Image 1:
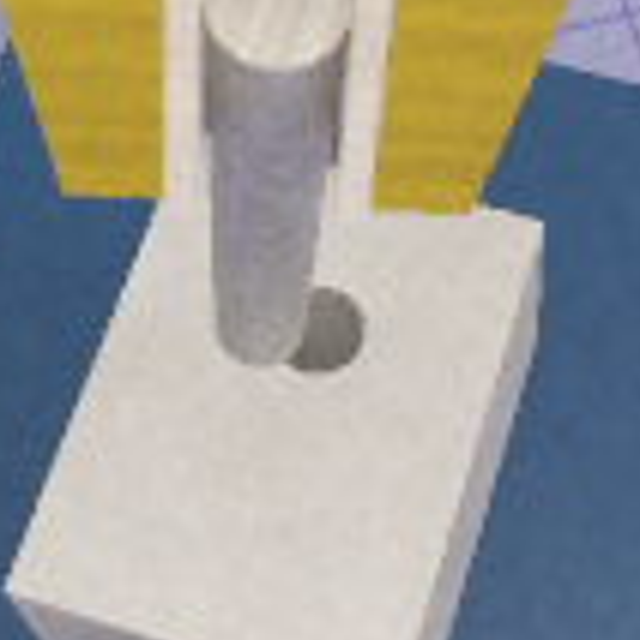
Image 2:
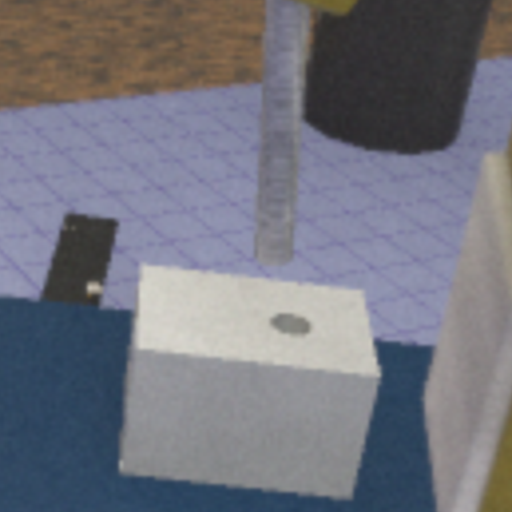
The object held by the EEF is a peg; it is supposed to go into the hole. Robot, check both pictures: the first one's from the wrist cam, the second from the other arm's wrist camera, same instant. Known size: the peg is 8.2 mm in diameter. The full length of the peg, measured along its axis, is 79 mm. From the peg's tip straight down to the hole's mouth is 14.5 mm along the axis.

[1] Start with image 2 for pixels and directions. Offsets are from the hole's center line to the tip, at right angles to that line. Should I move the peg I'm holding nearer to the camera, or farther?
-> I should move it nearer.
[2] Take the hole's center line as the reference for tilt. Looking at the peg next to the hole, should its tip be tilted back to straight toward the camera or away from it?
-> Its tip should be tilted back toward the camera.
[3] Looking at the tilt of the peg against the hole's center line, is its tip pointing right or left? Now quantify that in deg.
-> 6 degrees right
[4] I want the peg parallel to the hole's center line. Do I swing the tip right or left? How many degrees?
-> 6 degrees left
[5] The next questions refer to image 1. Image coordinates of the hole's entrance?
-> (318, 330)
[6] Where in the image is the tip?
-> (259, 323)
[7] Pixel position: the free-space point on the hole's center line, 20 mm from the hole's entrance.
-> (302, 245)
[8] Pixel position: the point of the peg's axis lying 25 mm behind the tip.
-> (263, 252)
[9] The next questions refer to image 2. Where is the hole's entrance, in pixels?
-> (291, 324)
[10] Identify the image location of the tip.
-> (273, 255)
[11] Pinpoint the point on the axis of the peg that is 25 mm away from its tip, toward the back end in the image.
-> (279, 152)
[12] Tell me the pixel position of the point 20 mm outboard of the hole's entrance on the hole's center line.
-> (308, 240)
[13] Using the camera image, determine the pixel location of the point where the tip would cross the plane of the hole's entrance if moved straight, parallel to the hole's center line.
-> (262, 315)
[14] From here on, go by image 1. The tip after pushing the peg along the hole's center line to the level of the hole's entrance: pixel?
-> (273, 380)
